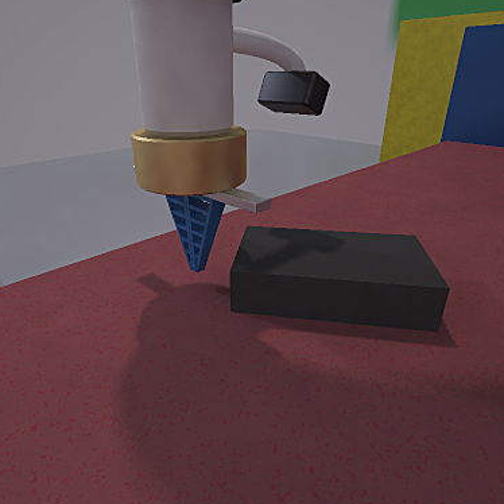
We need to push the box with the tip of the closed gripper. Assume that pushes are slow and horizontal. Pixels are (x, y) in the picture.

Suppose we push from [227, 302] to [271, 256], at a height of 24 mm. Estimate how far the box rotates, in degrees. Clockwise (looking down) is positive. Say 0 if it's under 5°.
26
